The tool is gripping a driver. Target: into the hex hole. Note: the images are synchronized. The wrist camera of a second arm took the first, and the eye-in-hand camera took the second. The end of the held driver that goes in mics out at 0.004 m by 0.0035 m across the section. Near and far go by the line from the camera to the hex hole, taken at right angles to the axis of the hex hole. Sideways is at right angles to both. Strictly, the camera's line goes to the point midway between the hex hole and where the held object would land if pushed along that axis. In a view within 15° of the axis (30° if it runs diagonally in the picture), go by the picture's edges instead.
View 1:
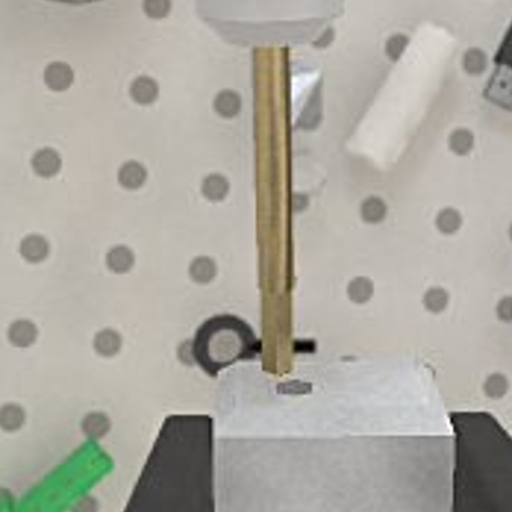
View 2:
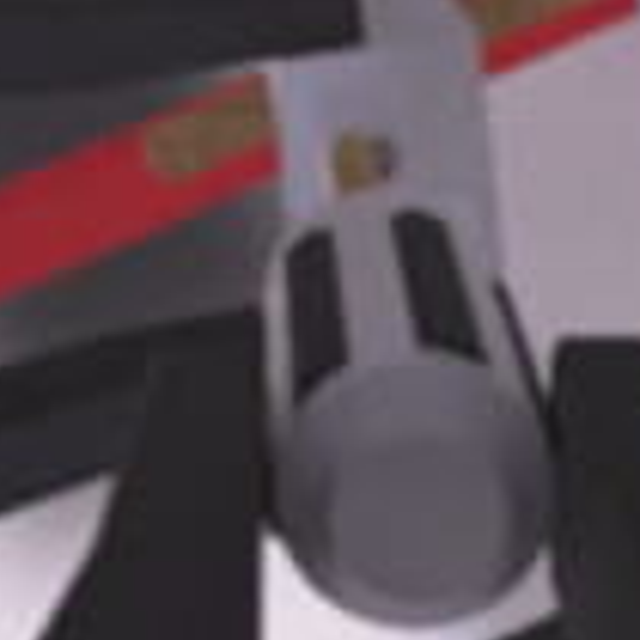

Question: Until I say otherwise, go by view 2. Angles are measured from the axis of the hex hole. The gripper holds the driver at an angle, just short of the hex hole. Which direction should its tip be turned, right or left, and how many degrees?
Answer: Left, 2 degrees

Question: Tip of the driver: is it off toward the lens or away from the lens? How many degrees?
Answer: Away from the lens, 2°

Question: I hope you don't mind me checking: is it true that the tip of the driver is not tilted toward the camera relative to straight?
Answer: Yes

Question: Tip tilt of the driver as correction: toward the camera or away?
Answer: As correction, the tip should be tilted 2° toward the camera.

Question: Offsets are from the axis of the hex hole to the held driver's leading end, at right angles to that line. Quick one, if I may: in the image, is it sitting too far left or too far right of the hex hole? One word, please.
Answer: left

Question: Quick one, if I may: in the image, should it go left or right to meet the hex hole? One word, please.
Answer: right

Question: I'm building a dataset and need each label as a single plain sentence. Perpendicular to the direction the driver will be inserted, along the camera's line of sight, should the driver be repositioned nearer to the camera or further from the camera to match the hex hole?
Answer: It should be repositioned further from the camera.

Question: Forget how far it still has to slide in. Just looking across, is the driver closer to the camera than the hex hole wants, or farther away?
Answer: closer

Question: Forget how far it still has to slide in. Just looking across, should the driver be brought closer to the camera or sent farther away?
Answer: farther away
